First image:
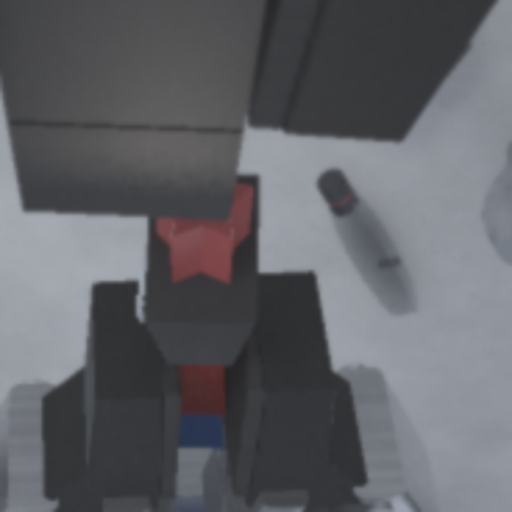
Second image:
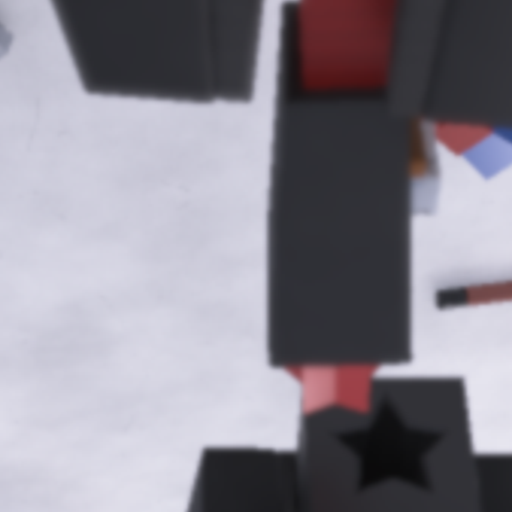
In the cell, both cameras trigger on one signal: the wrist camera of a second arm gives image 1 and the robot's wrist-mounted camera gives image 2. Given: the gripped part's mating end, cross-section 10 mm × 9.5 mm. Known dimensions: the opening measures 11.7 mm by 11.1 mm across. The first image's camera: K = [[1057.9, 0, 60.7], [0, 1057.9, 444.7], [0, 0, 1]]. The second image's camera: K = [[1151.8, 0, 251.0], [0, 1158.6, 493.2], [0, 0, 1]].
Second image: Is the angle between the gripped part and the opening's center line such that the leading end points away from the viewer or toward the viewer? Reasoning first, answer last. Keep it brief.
If it were straight, the gripped part would be seen about 35° from end-on
It's seen about 42° from end-on
Its tail end leans 42 - 35 = 7° away from the viewer, so its leading end points toward the viewer
So: toward
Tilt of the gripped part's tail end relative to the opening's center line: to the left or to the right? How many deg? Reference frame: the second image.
left, 4°
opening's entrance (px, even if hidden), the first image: (132, 128)
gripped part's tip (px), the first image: (203, 200)
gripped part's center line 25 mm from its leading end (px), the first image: (201, 289)
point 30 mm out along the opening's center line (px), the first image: (132, 285)
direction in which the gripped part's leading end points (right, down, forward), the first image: [-0.12, -0.22, -0.97]
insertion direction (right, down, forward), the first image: [-0.06, -0.33, -0.94]
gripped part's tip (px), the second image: (333, 381)
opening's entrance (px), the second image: (390, 446)
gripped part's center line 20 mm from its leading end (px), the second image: (337, 221)
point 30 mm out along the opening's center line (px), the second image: (433, 259)
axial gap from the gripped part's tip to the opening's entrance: 11.8 mm
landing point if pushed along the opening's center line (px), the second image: (324, 444)
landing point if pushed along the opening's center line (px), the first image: (211, 128)
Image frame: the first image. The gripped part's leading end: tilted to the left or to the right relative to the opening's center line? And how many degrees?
left, 3°
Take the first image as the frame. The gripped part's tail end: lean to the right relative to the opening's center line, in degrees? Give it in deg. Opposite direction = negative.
3
